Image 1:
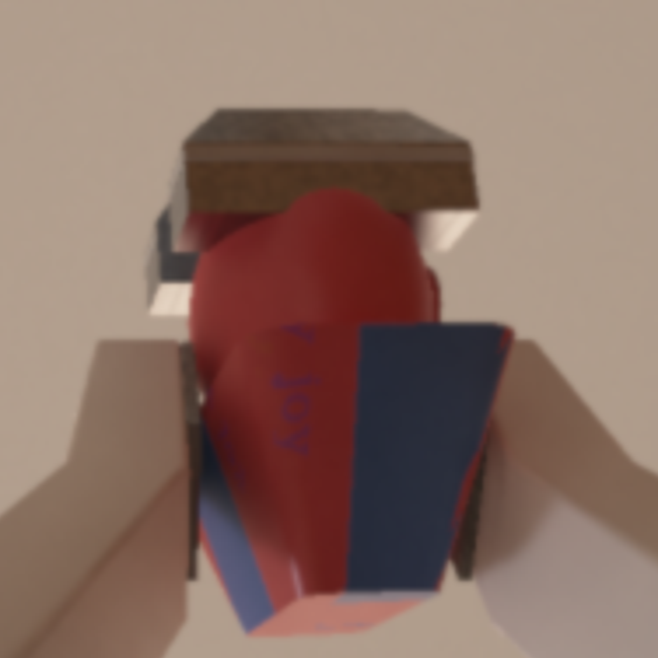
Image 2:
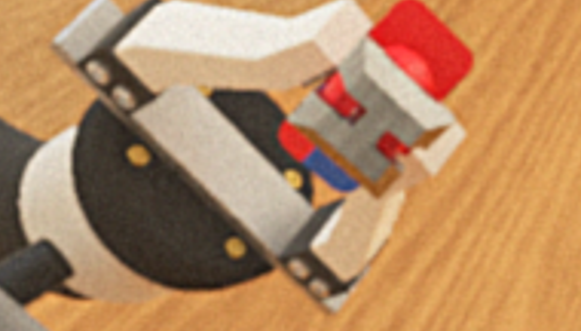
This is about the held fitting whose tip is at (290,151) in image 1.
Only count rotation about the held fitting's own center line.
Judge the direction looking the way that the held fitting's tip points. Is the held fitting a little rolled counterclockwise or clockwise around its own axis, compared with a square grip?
clockwise
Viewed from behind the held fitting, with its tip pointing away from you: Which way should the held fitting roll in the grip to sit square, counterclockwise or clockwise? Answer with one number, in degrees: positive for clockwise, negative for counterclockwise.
-6.9
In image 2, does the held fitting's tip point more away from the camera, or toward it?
toward
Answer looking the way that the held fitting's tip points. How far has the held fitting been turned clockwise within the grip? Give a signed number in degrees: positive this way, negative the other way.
6.9
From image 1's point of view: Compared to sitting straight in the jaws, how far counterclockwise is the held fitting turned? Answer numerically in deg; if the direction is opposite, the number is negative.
-6.9
